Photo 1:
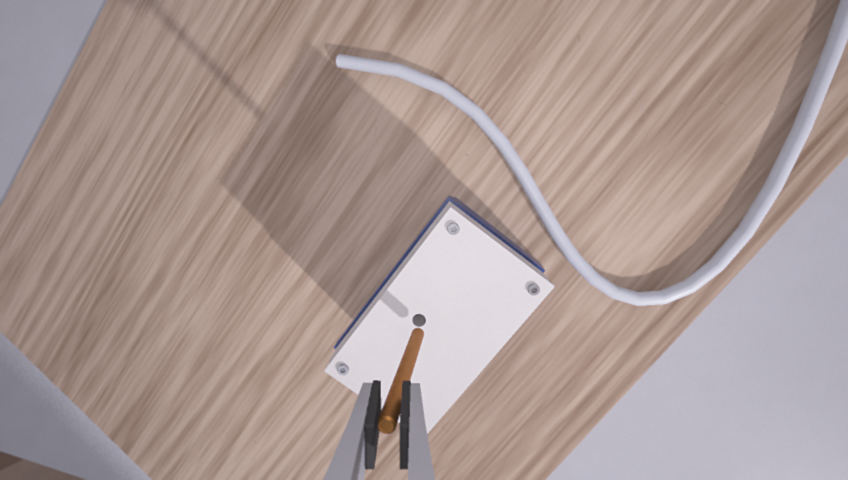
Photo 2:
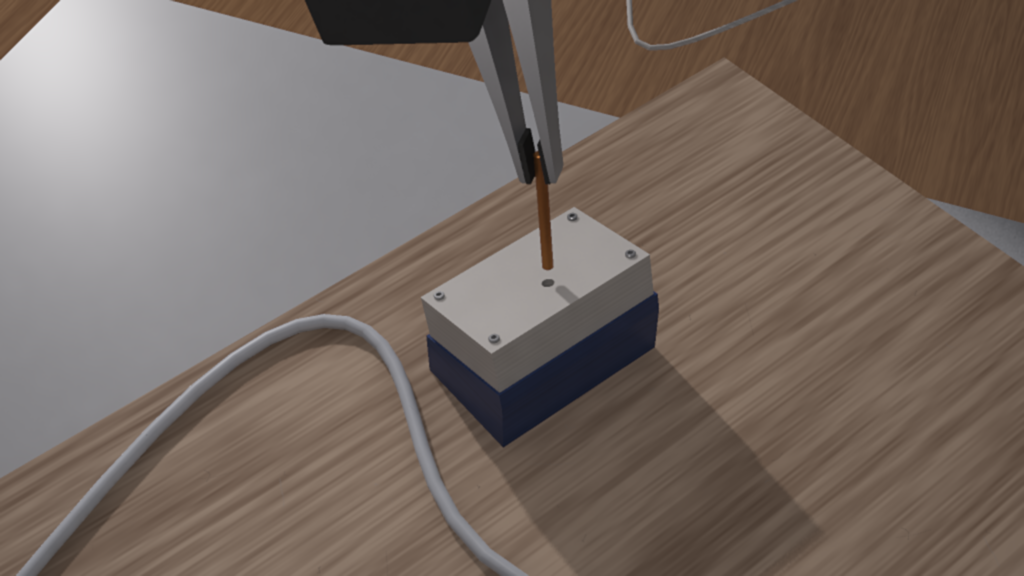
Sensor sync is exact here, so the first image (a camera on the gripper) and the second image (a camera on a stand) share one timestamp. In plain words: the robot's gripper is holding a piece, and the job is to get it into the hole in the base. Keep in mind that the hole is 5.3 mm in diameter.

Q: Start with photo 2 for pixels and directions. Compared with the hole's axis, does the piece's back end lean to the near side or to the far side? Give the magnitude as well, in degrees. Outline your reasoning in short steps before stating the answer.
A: Leading end at (547, 267)
50 mm back along its center line: (540, 167)
If it were straight, that would be at (531, 164)
The difference has a component of 4.0 px to the near side
At about 1.5 px/mm, that's 4.0 / 1.5 = 2.7 mm
Its back end leans asin(2.7 / 50) = 3° that way, so its leading end points to the far side
Final answer: Near side, 3°

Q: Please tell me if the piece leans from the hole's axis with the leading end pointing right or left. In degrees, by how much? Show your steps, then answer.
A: Leading end at (547, 267)
50 mm back along its center line: (540, 167)
If it were straight, that would be at (531, 164)
The difference has a component of 9.1 px right
At about 2.67 px/mm, that's 9.1 / 2.67 = 3.4 mm
Its back end leans asin(3.4 / 50) = 4° that way, so its leading end points left
Final answer: Left, 4°

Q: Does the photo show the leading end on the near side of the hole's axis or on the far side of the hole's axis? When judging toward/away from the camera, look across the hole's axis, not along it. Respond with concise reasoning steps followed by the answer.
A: Photo 2: leading end at (547, 267), hole at (548, 282)
Photo 1: leading end at (418, 333), hole at (419, 320)
Let g be the gap along the axis, d the offset away from photo 2's camera, and s the offset to the right in photo 2
s ≈ 1.0 mm
In photo 2 it looks 6.1 mm out along the axis: 0.78 g + 0.63 d = 6.1
In photo 1 it looks 4.6 mm out along the axis: 0.38 g + 0.82 d + 0.42 s = 4.6
Solving: g = 5.9 mm, d = 2.4 mm
Final answer: Far side

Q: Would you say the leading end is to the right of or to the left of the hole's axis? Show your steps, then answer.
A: Leading end at (547, 267), hole at (548, 282)
Gap along the axis ≈ 5.9 mm
Pushed straight in, it lands at (549, 278)
Its miss has a component of 2.4 px right
Scale that way ≈ 2.5 px/mm
Offset = 2.4 / 2.5 = 1.0 mm
Final answer: Right
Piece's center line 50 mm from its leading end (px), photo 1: (391, 410)
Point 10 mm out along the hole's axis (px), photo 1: (417, 331)
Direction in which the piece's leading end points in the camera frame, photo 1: [0.12, -0.17, 0.98]
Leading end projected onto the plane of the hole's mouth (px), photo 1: (418, 326)

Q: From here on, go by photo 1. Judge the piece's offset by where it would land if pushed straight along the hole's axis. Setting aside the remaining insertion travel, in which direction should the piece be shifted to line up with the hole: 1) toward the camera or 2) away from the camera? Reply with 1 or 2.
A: 1

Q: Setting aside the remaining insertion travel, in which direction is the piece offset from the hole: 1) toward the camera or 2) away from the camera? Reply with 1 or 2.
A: 2
